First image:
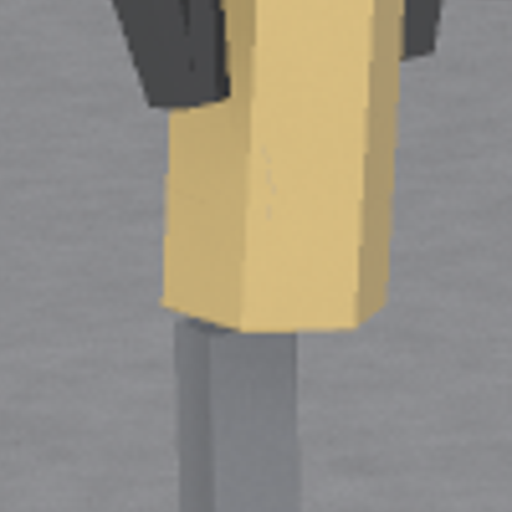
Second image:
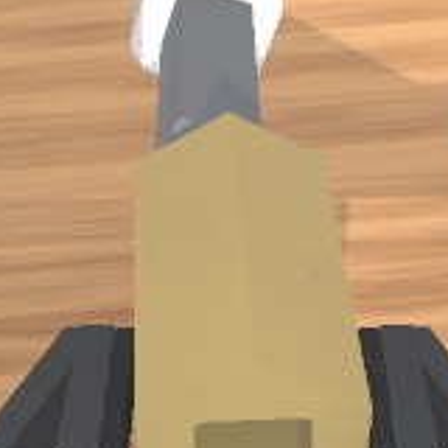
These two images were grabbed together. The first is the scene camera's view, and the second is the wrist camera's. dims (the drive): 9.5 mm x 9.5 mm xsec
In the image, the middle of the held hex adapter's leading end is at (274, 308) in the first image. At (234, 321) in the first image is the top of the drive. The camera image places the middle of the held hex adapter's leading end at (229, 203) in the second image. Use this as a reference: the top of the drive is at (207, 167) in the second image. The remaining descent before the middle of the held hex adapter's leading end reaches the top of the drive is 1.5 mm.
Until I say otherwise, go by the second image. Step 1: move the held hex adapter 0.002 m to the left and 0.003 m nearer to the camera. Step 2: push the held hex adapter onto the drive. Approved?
No. Swing the held hex adapter's rear end 2° to the left and 4° nearer to the camera, pivoting on its leading end. Turn it 19° clockwise, as seen from its rear end. Then make that move, and push it straight on.
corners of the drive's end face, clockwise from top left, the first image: (171, 318), (258, 307), (298, 325), (209, 336)
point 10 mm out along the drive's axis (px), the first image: (231, 220)
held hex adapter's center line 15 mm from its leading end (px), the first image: (282, 156)
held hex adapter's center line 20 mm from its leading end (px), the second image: (240, 324)
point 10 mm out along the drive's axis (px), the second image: (207, 217)
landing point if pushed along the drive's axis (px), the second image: (228, 195)
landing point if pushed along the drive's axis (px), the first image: (275, 322)
